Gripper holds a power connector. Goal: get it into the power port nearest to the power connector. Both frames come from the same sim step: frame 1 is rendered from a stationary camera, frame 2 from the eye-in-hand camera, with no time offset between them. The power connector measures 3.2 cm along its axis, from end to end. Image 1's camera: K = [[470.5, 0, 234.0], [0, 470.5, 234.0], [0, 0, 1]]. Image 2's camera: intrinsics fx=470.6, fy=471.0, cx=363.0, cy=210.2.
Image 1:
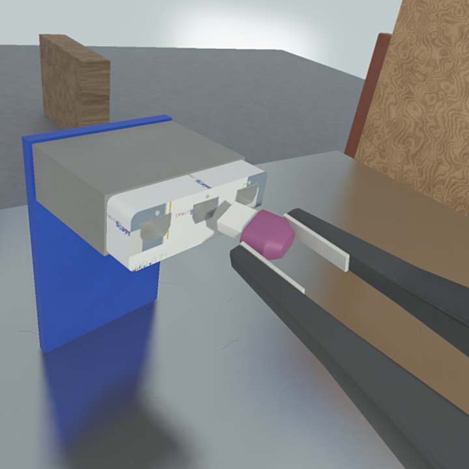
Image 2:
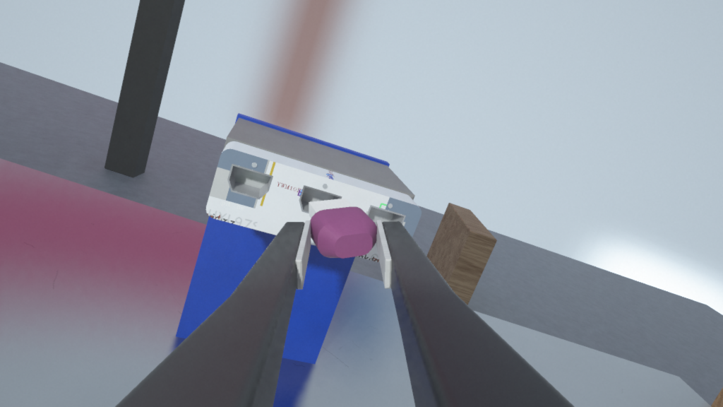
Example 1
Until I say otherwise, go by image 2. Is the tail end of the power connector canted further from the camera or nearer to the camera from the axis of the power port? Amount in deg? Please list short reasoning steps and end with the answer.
Tip at [327, 210]
30 mm back along its center line: [352, 243]
If it were straight, that would be at [335, 239]
The difference has a component of 8.8 px further from the camera
At about 2.77 px/mm, that's 8.8 / 2.77 = 3.2 mm
Its tail end leans asin(3.2 / 30) = 6° that way, so its tip points nearer to the camera
Final answer: 6 degrees further

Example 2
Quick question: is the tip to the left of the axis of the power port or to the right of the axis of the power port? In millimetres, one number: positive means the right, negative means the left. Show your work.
Tip at [327, 210], power port at [319, 203]
Gap along the axis ≈ 11.5 mm
Pushed straight in, it lands at [324, 202]
Its miss has a component of 5.8 px to the right
Scale that way ≈ 2.44 px/mm
Offset = 5.8 / 2.44 = 2.4 mm
Final answer: 2.4

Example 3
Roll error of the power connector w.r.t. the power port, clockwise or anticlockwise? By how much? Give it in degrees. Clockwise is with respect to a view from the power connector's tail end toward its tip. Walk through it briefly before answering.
Across its tip, its midline runs from [308, 213] to [345, 209]
Matched to the power port, that would run from [309, 207] to [344, 214]
So it's rolled about 19° anticlockwise
Final answer: 19 degrees anticlockwise
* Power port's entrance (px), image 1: [205, 210]
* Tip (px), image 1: [226, 218]
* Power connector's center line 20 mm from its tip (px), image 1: [264, 235]
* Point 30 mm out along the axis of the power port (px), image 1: [253, 240]
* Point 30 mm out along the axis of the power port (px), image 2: [325, 228]
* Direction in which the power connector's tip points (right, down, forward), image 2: [-0.34, -0.36, 0.87]
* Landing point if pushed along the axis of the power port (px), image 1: [208, 207]

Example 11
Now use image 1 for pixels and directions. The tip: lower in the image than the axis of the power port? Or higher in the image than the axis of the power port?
Higher

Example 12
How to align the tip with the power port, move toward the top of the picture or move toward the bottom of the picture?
Down

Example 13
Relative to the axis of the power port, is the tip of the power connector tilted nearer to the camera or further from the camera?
Nearer

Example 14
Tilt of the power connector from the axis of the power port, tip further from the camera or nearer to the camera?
Nearer
